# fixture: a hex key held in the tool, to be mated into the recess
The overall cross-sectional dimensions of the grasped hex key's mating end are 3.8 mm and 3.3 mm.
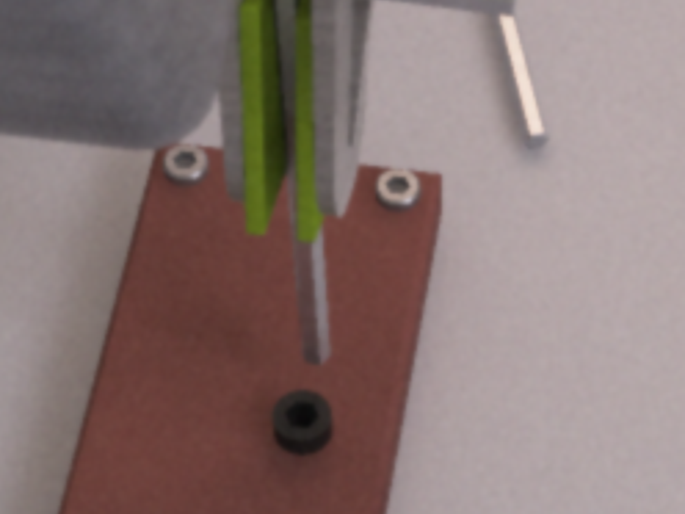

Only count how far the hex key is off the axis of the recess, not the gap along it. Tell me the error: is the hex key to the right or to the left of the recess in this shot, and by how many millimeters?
To the right, 2 millimeters
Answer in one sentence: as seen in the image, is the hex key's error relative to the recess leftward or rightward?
Its error is rightward.
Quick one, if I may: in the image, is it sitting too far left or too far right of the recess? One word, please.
right
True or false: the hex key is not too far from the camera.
False
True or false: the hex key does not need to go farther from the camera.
True
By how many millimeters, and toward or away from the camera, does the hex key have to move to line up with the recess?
6 mm toward the camera.
